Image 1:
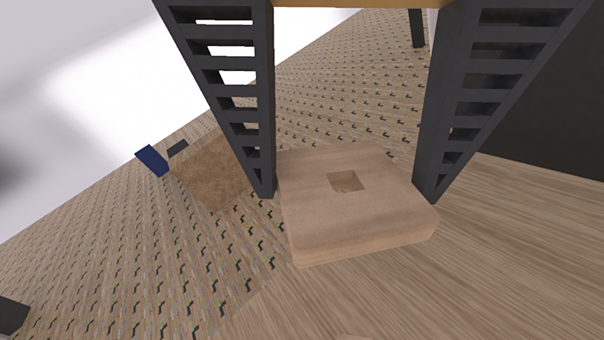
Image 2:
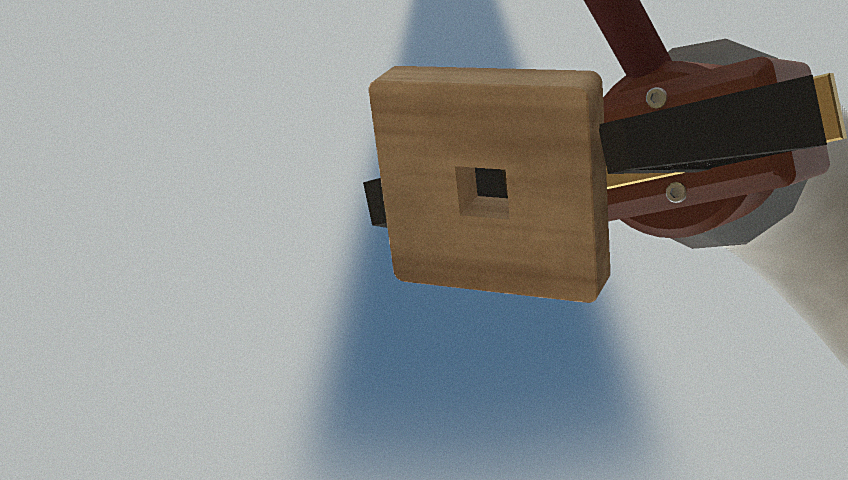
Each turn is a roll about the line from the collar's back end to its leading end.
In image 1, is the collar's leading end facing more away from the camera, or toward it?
away
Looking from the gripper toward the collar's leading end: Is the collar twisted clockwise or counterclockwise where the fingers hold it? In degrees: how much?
counterclockwise, 16 degrees
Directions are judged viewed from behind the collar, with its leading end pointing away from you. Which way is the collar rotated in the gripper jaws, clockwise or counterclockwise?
counterclockwise
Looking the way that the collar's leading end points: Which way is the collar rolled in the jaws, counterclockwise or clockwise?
counterclockwise
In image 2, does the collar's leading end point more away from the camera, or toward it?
toward
